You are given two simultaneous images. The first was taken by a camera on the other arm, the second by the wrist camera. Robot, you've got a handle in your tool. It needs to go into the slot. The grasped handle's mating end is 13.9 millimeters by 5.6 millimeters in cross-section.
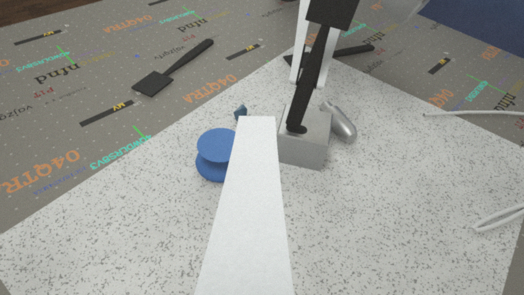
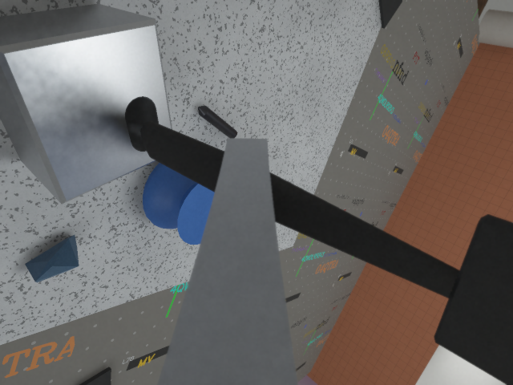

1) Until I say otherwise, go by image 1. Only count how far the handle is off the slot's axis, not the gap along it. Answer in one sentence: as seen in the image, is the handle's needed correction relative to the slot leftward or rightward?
Its needed correction is rightward.
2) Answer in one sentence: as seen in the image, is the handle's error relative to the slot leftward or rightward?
Its error is leftward.
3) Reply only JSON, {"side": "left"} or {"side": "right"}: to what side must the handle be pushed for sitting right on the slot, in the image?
{"side": "right"}
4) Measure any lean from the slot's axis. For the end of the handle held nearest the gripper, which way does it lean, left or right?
right
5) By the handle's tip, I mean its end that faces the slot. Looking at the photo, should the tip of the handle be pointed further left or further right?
It should be pointed further right.
